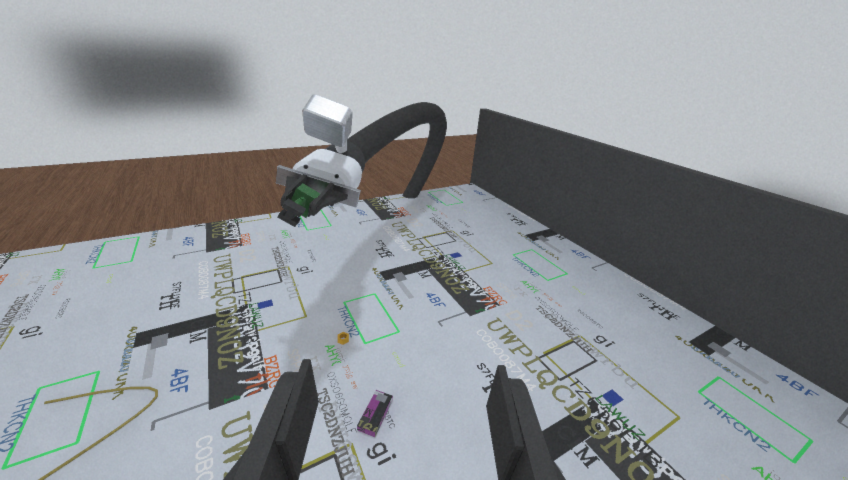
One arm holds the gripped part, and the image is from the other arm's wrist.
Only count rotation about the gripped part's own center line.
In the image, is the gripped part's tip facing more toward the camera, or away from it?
Toward
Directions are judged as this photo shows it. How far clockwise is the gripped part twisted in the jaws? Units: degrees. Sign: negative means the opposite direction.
+15
